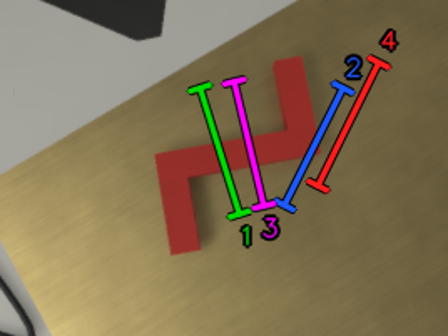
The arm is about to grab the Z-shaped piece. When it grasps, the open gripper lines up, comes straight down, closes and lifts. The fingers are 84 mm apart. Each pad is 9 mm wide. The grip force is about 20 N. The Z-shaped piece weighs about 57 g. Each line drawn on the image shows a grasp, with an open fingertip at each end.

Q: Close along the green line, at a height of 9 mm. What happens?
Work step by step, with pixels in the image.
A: Open fingertips: (200, 88) and (239, 214)
Way in: clear.
The fingers overlap it by 10 mm from their tips.
Width at the pads: 18 mm
Once gripped, the pads press on it about 5° from head-on.
Weight: about 57 g
Center of mass: (237, 154), 10 mm horizontally from the middle of where it's gripped
The pads can hold that.
Answer: It's held firmly, and lifts cleanly.
